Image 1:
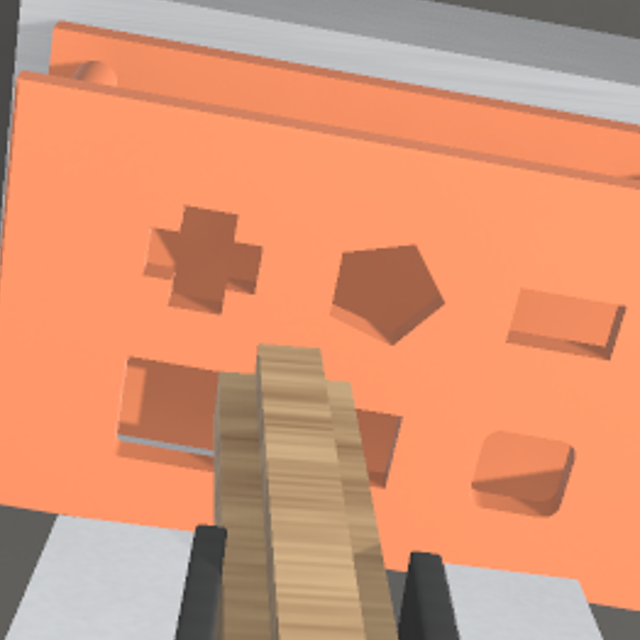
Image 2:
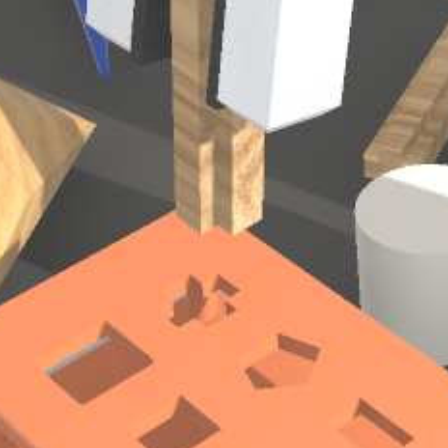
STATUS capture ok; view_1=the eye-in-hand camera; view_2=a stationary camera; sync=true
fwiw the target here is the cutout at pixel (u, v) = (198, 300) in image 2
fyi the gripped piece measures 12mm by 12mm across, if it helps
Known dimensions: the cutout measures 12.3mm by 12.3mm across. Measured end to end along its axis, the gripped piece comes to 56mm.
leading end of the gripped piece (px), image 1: x=281, y=400
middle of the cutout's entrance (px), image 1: x=202, y=261
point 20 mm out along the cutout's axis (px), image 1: x=179, y=353
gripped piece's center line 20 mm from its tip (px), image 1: x=293, y=530
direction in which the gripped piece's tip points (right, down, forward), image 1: [-0.07, -0.41, 0.91]
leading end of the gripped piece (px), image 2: x=219, y=210
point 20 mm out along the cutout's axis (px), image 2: x=185, y=197
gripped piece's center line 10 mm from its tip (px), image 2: x=219, y=156
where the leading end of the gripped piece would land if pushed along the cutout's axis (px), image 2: x=233, y=333
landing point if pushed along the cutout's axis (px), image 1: x=293, y=285
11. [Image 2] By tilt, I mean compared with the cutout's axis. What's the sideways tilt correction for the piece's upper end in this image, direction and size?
Left, 4°
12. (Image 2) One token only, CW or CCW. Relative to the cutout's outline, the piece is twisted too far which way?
CCW
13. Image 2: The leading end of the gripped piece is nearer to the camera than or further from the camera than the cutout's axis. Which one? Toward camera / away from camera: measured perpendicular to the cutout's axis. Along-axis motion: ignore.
nearer
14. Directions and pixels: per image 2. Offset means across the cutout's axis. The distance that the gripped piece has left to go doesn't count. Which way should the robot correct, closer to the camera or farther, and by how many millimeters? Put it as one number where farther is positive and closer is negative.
+8.9 mm
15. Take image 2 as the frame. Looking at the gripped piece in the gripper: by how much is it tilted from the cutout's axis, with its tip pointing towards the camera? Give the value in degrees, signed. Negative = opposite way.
-4
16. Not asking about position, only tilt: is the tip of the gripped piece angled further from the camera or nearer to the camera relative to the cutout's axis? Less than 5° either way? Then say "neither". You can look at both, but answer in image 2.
neither
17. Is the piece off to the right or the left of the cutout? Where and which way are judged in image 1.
It's off to the right.
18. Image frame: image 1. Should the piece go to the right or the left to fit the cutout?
It should go to the left.
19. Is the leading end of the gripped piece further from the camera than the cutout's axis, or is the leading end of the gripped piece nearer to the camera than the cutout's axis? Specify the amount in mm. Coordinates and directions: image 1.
further, 1.0 mm
